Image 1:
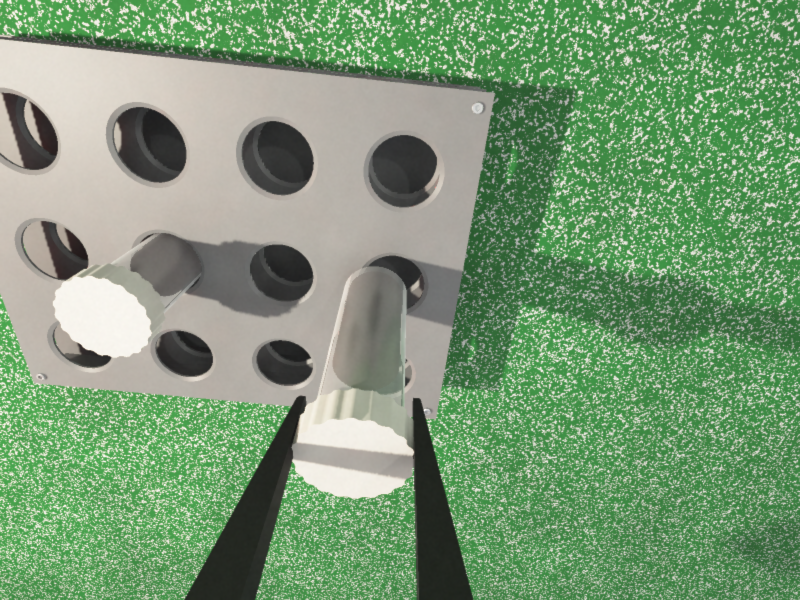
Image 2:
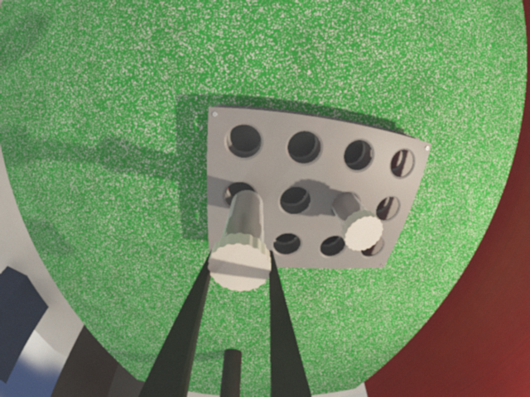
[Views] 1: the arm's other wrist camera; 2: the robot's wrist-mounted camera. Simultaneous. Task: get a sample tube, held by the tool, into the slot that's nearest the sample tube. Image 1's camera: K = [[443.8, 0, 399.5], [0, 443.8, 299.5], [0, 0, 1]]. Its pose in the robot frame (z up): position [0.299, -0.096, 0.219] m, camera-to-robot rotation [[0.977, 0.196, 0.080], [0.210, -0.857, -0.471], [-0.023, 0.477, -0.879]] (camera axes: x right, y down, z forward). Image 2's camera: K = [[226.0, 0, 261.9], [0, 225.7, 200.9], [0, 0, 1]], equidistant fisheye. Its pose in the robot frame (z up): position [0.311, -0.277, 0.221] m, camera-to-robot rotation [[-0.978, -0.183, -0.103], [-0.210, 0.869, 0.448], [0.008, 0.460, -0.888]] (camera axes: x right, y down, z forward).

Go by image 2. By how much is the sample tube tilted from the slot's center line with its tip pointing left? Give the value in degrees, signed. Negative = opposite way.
-1
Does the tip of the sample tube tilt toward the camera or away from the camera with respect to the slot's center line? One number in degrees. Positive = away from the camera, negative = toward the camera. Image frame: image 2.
+4
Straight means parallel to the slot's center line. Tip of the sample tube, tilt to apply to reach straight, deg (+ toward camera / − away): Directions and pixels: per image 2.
4°
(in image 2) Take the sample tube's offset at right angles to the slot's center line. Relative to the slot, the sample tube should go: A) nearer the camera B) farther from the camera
A
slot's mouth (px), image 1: (392, 285)
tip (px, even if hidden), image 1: (375, 292)
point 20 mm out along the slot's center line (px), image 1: (390, 307)
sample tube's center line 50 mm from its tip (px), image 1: (365, 371)
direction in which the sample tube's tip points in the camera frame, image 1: [0.02, -0.54, 0.84]
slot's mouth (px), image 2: (240, 196)
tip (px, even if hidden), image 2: (247, 204)
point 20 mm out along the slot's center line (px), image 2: (238, 207)
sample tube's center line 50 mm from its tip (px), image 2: (243, 234)
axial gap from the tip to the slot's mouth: 1.05 cm
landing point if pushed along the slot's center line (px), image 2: (247, 198)
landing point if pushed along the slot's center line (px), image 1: (377, 281)
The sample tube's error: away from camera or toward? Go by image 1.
Toward the camera.
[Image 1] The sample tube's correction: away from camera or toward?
Away from the camera.
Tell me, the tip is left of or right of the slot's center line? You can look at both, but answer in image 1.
left
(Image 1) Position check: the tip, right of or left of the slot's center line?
left
